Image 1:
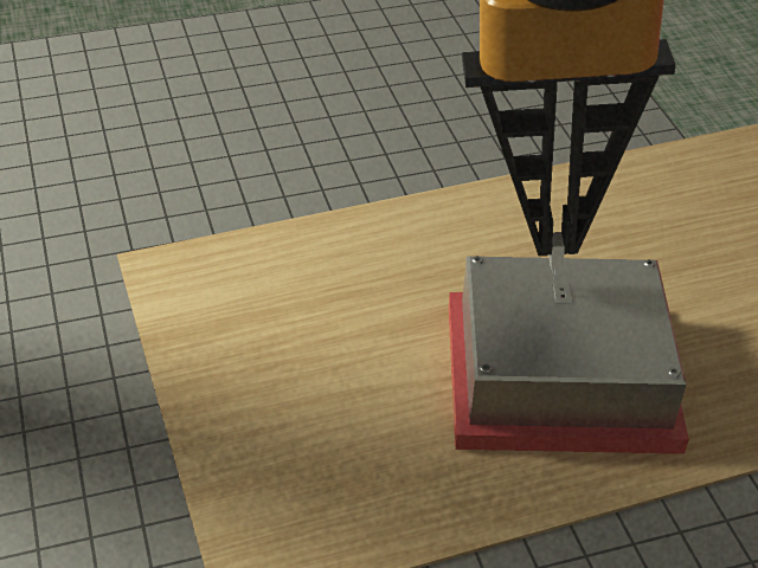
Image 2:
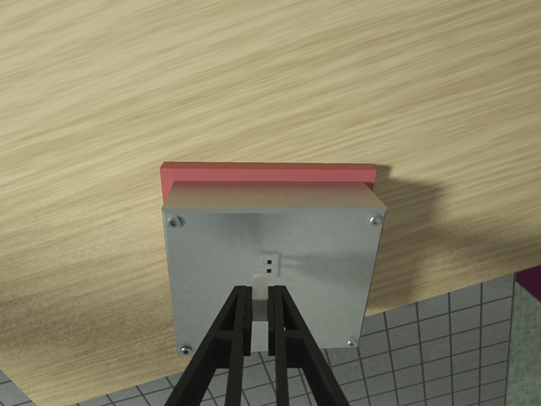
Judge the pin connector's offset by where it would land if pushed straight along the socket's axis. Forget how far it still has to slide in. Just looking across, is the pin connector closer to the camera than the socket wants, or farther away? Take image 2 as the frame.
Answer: closer
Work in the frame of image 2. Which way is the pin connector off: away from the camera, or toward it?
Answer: toward
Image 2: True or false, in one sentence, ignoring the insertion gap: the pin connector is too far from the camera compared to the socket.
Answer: False, it is not too far from the camera.
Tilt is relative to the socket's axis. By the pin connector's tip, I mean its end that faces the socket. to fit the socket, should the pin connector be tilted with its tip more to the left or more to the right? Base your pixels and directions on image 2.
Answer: left
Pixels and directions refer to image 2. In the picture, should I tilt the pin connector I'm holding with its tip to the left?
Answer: Yes
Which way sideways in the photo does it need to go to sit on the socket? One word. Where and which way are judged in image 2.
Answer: right
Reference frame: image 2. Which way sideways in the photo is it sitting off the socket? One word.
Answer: left
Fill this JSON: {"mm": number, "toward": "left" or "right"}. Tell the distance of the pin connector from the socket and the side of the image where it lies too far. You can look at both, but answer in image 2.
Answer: {"mm": 4.2, "toward": "left"}
